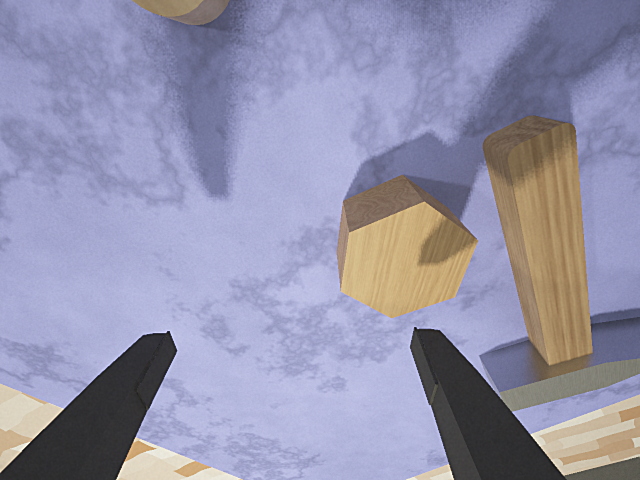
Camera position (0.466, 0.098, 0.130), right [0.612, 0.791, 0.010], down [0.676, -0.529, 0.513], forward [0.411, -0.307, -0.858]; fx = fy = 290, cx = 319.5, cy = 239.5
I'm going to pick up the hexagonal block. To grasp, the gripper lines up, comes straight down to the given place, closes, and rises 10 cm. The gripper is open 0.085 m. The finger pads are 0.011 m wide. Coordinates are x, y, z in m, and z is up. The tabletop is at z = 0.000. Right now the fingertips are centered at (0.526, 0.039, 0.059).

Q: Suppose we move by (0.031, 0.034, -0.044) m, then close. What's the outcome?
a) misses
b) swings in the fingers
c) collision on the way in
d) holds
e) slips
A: d
